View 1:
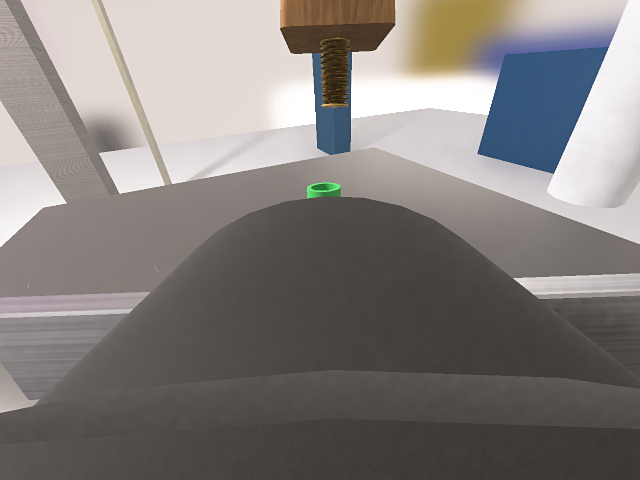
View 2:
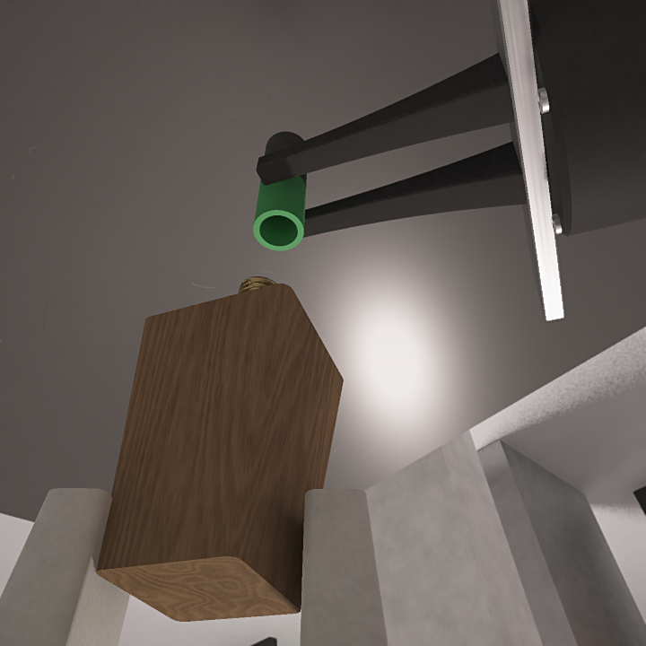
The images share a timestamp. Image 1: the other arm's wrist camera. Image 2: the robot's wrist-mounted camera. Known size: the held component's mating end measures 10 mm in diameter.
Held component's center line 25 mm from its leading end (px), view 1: (334, 18)
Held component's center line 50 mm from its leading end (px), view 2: (222, 490)
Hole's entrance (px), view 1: (323, 187)
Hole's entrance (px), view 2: (278, 231)
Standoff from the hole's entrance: 28.8 mm
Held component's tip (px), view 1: (334, 106)
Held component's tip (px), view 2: (260, 291)
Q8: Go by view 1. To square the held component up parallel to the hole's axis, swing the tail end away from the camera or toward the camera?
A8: Toward
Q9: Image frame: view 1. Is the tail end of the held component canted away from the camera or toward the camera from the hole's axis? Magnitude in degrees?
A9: Away, 2.2 deg
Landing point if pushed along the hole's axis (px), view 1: (336, 186)
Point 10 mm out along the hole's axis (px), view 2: (276, 254)
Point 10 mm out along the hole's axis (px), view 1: (322, 161)
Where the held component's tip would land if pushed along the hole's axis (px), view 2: (269, 216)
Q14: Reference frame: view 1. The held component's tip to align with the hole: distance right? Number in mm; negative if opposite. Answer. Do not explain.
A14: -5.2
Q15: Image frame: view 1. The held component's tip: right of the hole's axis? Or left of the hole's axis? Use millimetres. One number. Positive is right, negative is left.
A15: 5.2
